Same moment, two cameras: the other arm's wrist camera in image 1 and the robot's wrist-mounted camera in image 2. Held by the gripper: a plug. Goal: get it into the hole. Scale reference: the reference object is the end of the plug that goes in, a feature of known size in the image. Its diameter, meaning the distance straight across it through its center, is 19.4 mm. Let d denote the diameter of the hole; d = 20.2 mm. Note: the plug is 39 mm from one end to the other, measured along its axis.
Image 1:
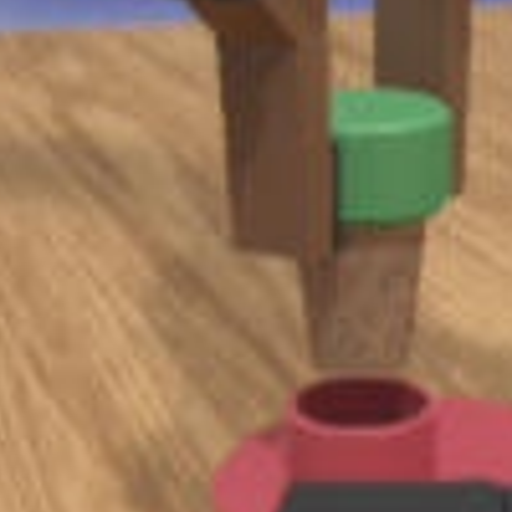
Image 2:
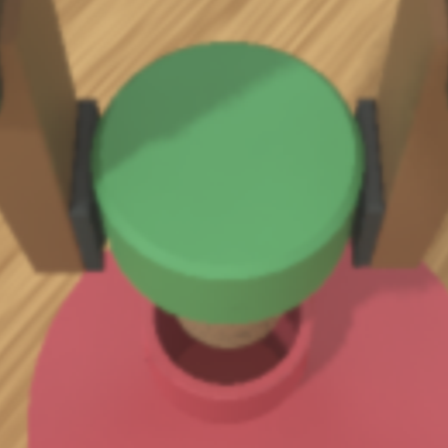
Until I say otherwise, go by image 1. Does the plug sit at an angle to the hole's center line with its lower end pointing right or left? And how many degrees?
0 degrees
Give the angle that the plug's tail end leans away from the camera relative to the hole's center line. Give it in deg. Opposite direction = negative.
0
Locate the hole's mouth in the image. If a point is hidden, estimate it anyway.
(361, 402)
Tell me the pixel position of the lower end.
(360, 357)
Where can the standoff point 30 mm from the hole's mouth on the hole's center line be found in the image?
(358, 214)
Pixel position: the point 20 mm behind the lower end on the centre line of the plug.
(359, 231)
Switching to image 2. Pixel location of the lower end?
(229, 292)
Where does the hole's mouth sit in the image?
(228, 311)
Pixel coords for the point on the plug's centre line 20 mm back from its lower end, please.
(229, 227)
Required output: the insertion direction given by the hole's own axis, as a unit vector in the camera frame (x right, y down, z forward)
[-0.07, 0.52, 0.85]
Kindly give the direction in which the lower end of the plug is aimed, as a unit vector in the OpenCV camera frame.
[-0.06, 0.52, 0.85]
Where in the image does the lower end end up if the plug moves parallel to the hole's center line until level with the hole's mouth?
(229, 311)
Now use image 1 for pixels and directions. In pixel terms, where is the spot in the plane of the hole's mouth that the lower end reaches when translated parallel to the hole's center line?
(361, 401)
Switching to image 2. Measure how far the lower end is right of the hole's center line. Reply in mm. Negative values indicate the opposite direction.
0.2
